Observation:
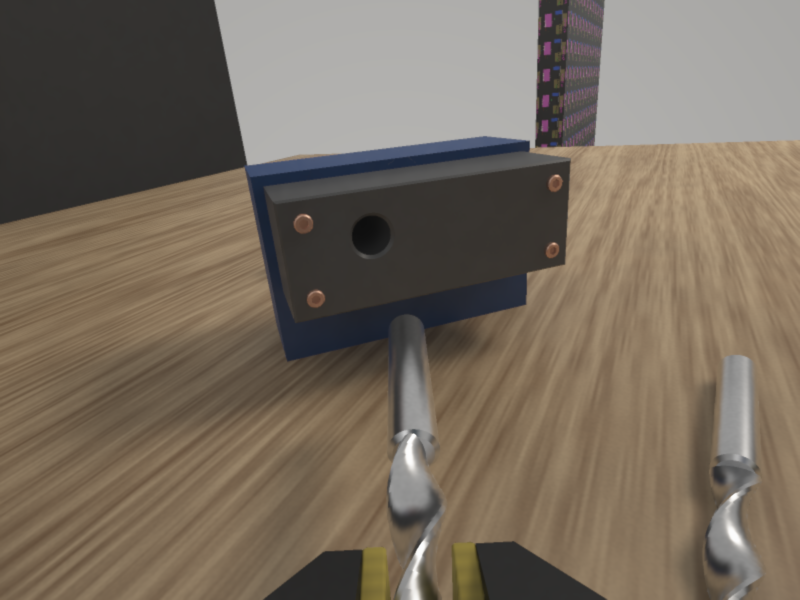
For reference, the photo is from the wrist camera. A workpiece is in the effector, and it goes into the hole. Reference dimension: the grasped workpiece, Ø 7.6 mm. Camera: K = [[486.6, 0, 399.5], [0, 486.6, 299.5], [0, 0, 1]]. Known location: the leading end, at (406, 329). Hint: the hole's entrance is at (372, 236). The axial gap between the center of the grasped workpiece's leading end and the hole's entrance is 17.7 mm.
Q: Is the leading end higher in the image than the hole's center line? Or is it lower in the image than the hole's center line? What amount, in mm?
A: lower, 16.3 mm
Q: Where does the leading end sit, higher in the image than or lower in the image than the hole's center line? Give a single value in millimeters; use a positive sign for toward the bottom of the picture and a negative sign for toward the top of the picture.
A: 16.3
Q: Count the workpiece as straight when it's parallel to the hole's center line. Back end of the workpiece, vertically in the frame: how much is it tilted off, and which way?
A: 2°, down
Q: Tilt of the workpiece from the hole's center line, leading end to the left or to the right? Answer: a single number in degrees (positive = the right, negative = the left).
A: 19
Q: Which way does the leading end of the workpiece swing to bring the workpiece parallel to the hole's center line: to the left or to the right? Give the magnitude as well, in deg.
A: left, 19°
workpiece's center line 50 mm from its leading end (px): (417, 519)
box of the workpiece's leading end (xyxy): [392, 316, 420, 341]
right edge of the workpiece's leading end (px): (420, 329)
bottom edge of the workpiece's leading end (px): (406, 341)
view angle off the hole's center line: 21°
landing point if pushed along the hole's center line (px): (381, 300)
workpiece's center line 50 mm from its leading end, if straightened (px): (546, 489)
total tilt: 19°
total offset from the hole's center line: 16.4 mm
